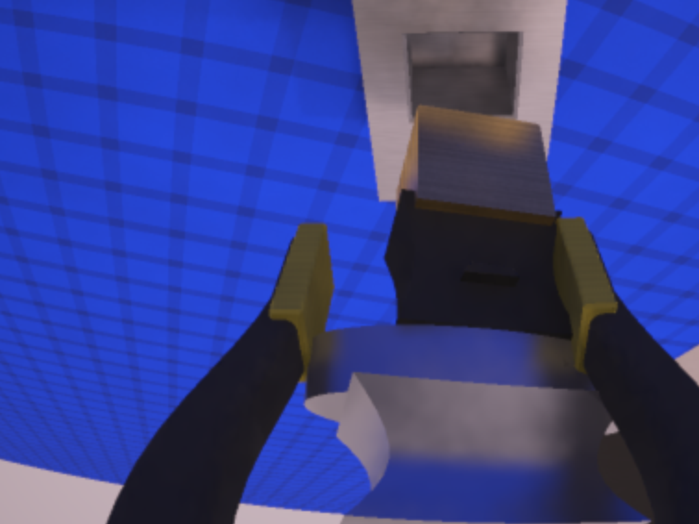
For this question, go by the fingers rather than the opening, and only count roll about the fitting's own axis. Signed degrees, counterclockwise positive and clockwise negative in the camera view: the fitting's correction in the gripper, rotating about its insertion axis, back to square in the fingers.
13.4°
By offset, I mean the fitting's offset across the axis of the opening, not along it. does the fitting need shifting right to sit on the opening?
yes
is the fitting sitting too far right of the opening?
no
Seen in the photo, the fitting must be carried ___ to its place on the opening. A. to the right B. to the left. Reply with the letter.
A
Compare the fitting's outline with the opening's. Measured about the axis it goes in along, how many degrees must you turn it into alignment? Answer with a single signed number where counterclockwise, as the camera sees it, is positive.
+13.4 degrees
